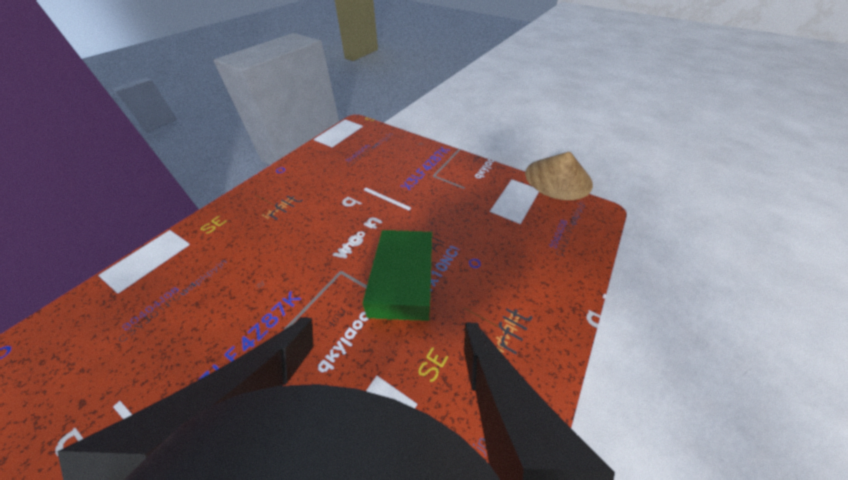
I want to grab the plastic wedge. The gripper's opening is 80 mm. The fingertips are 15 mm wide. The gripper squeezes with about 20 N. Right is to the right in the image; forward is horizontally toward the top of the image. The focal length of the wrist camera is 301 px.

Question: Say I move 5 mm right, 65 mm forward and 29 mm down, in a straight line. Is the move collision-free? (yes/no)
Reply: yes

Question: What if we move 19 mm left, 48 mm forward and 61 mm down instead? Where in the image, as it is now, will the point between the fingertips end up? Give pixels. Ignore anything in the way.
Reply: (375, 307)

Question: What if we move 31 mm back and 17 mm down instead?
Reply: (386, 406)

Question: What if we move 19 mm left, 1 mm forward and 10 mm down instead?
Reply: (355, 339)
